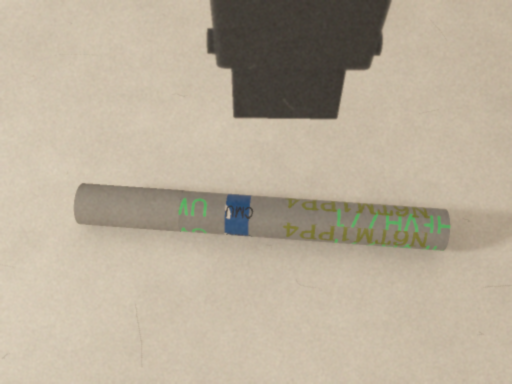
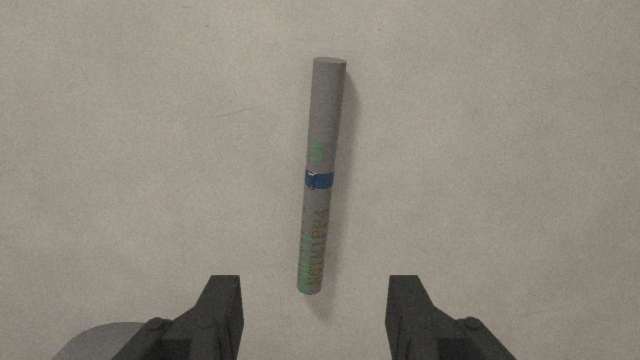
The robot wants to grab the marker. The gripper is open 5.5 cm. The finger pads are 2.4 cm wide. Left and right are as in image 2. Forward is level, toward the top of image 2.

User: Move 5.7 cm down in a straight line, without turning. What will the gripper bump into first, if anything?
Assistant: Nothing
